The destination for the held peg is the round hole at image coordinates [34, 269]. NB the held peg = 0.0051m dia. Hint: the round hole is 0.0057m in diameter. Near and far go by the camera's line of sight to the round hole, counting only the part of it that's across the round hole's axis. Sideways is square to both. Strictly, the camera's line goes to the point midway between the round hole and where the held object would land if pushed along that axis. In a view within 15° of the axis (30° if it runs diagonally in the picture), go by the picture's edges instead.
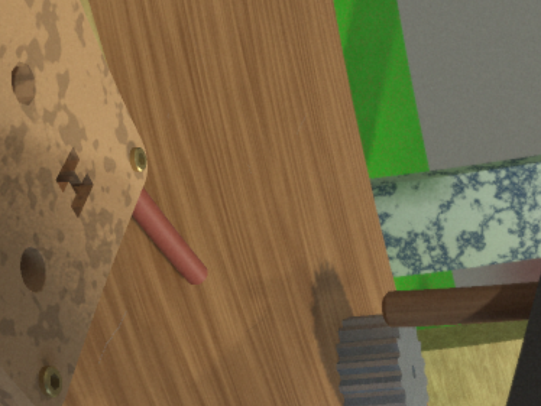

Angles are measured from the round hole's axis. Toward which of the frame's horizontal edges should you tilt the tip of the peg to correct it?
Toward the bottom edge
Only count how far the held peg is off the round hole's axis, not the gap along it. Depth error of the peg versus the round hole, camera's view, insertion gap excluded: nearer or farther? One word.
farther
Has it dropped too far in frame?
Yes
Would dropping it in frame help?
No
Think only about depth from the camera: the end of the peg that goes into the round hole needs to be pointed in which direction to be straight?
Toward the camera
